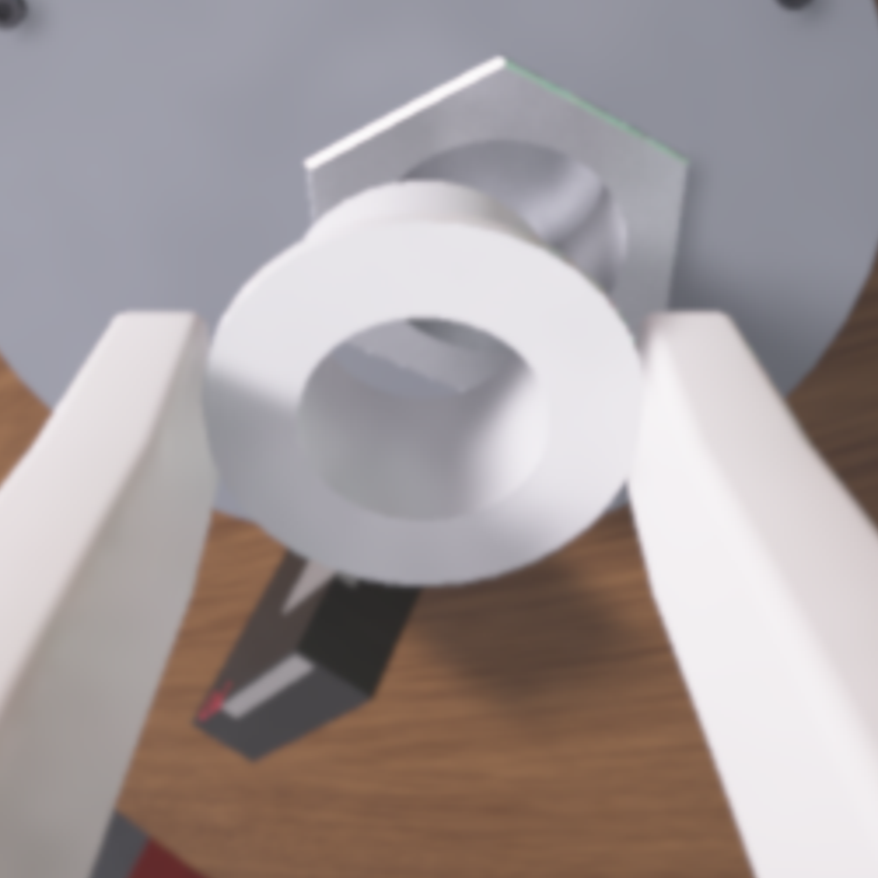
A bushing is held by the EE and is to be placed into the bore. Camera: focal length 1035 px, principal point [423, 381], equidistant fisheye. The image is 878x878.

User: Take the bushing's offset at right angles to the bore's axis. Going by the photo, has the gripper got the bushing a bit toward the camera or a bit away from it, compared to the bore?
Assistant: A bit toward the camera, 1.5 mm.
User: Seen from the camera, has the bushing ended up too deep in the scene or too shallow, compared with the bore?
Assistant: Too shallow
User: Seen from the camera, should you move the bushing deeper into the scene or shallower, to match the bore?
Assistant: Deeper
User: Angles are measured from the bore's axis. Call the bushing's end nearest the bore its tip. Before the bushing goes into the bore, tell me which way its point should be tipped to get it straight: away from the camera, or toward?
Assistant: Toward
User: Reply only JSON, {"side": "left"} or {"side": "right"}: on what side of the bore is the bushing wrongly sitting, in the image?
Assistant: {"side": "left"}
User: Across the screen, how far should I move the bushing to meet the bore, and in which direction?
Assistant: 8.6 mm to the right
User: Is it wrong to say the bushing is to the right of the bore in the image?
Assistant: Yes
